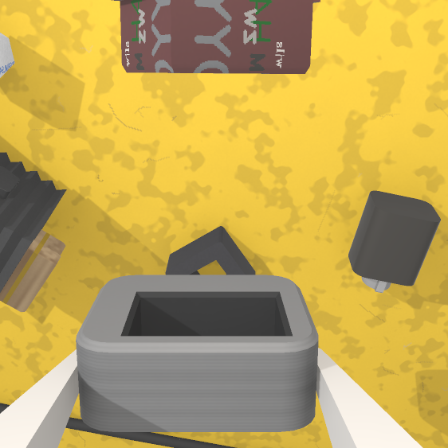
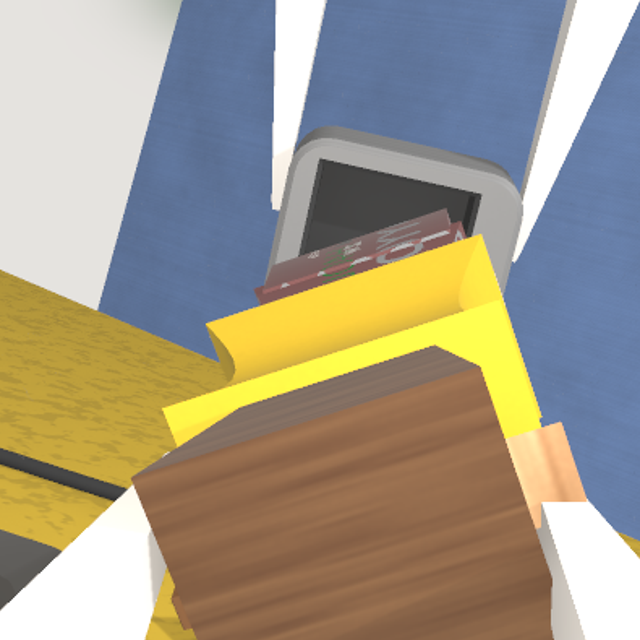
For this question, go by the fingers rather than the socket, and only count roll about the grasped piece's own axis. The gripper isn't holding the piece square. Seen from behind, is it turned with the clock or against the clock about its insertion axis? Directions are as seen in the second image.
It's turned against the clock.

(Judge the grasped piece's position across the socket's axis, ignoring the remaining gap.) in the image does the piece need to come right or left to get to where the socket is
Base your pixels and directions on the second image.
right

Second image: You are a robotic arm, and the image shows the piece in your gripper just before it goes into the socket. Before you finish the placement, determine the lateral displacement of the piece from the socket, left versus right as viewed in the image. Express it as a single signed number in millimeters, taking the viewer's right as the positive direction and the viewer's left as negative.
-1.1 mm

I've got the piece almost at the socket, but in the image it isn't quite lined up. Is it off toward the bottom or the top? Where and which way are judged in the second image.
top

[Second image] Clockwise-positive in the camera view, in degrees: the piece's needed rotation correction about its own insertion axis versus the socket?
31°
